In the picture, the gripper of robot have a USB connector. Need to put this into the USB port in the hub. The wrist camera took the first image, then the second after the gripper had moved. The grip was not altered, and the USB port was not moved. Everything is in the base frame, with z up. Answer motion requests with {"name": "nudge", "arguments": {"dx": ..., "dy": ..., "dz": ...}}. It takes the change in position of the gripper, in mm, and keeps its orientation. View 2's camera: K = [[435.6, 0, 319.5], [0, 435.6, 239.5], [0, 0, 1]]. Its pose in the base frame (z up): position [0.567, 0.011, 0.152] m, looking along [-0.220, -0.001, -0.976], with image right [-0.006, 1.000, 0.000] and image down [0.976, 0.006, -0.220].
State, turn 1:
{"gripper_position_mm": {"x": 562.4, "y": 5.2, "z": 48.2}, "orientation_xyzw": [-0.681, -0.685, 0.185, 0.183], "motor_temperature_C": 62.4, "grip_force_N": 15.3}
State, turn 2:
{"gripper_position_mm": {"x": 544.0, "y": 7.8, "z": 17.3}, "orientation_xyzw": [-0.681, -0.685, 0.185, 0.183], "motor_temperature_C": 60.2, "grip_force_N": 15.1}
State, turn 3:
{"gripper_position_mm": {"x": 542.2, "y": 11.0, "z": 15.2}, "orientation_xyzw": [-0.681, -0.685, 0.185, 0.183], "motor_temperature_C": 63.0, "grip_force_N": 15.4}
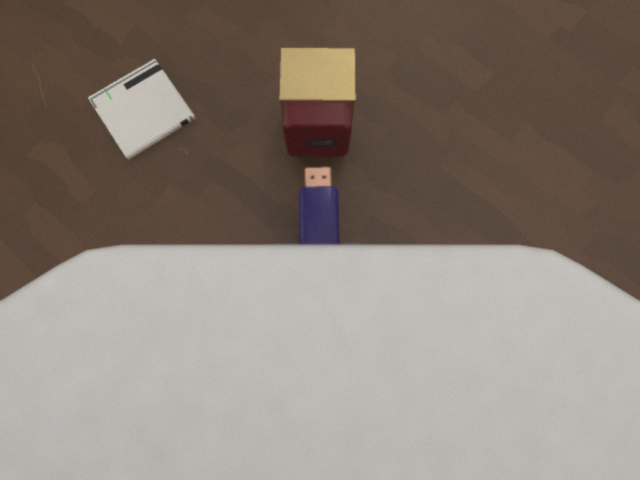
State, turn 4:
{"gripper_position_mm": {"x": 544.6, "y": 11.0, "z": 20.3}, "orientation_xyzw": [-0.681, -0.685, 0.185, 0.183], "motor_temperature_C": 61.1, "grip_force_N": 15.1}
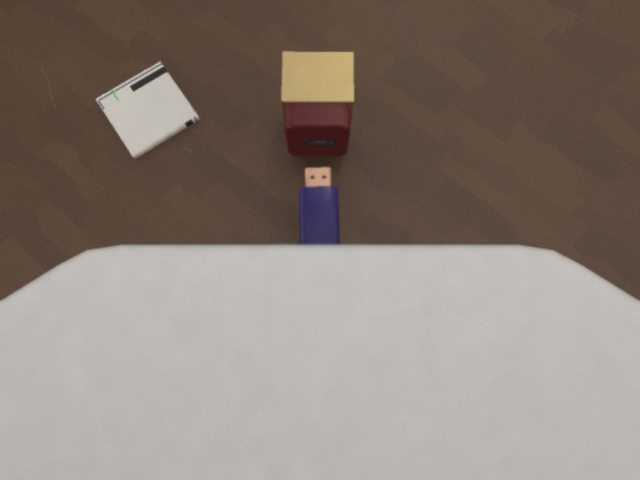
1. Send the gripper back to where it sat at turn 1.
{"name": "nudge", "arguments": {"dx": 17.8, "dy": -5.8, "dz": 27.9}}
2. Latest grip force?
15.1 N
